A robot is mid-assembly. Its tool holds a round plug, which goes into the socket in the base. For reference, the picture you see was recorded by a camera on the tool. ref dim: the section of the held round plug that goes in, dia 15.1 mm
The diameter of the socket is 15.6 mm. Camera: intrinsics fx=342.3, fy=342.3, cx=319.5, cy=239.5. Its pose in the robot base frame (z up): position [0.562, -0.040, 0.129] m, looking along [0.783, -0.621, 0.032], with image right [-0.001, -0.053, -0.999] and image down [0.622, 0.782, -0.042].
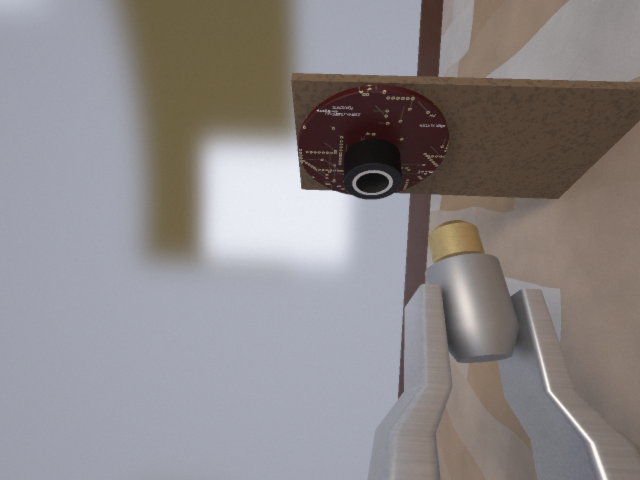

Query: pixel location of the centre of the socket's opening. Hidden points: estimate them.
[372, 183]
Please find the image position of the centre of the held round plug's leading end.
[450, 228]
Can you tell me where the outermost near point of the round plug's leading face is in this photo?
[452, 220]
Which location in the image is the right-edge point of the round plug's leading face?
[468, 225]
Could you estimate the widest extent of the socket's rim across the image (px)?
33
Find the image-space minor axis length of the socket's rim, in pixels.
20
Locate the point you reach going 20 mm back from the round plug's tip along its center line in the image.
[465, 287]
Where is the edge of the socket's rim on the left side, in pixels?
[356, 185]
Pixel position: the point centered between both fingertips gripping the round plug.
[466, 300]
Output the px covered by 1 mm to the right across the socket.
2.1
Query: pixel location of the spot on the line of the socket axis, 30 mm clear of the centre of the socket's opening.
[373, 238]
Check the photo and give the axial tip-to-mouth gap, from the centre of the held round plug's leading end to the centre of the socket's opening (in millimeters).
44.0
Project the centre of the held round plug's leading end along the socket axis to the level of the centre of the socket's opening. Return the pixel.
[435, 129]
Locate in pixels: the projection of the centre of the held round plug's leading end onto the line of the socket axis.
[374, 268]
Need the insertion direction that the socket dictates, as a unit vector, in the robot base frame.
[-0.18, -0.98, 0.00]
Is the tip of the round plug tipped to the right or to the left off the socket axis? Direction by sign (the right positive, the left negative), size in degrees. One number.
-5
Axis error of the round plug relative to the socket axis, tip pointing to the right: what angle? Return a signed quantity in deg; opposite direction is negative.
-5
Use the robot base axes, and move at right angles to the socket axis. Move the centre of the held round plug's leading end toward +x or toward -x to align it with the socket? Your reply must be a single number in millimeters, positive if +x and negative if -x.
34.0
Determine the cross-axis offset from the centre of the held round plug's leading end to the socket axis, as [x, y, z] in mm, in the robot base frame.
[34.0, -6.1, 19.9]
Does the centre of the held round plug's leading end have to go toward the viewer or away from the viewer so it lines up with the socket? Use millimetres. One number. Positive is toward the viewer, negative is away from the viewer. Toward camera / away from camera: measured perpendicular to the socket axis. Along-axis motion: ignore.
-28.6
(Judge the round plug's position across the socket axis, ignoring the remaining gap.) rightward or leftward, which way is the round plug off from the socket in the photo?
rightward
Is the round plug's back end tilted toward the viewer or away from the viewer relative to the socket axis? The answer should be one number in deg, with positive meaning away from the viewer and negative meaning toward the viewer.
2
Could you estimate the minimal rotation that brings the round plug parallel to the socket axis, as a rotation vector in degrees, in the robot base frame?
[5, -1, 0]
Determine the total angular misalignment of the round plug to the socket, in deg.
5
